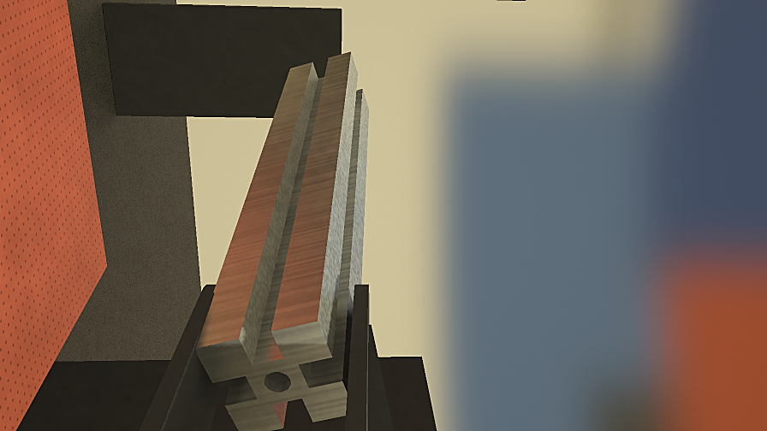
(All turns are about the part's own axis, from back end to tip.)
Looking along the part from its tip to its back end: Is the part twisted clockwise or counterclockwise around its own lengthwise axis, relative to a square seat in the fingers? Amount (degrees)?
Clockwise, 16 deg
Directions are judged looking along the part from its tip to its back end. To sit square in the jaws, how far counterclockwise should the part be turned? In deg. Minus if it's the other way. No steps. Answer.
16
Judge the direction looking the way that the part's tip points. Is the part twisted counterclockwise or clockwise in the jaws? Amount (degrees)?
Counterclockwise, 16 deg
